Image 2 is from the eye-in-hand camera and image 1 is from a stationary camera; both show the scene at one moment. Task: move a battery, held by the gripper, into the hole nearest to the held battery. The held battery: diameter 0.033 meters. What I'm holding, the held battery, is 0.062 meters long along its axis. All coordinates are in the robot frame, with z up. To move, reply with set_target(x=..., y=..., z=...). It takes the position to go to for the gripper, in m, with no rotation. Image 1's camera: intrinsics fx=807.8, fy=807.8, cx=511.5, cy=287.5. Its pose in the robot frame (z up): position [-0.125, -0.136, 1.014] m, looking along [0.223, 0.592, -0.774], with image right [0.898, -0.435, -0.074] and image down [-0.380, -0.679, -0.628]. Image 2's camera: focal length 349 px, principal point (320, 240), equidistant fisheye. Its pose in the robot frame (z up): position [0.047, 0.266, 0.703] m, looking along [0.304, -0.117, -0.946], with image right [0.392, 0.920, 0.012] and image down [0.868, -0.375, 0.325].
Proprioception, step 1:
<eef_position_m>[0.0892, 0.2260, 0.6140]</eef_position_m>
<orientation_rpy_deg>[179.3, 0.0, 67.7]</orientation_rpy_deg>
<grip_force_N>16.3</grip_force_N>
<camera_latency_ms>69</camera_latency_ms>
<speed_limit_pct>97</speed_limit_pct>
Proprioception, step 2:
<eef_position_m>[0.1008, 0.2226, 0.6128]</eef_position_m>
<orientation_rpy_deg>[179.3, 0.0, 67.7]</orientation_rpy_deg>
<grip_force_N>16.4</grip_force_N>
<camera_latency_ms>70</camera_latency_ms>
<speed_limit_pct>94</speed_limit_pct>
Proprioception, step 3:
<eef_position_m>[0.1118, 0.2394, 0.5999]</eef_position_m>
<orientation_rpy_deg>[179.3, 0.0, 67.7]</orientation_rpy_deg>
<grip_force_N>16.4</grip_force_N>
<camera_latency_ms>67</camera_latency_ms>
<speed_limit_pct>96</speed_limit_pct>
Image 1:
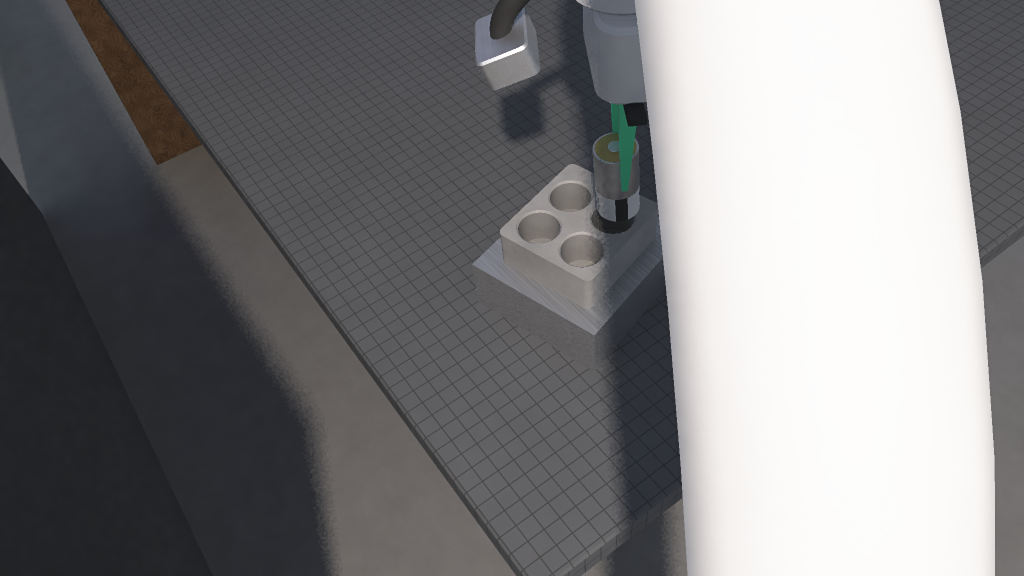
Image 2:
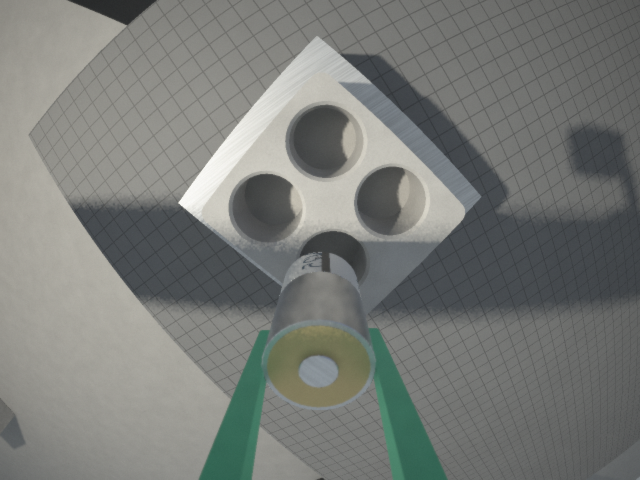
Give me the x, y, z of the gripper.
[0.1118, 0.2394, 0.5999]
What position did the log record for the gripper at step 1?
[0.0892, 0.2260, 0.6140]
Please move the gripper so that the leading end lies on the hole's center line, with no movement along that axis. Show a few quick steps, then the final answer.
Now at [0.1118, 0.2394, 0.5999]
Move by [-0.0002, 0.0069, 0.0000]
x: 0.1118 - 0.0002 = 0.1116
y: 0.2394 + 0.0069 = 0.2463
z: 0.5999 + 0.0000 = 0.5999
Answer: set_target(x=0.1116, y=0.2463, z=0.5999)
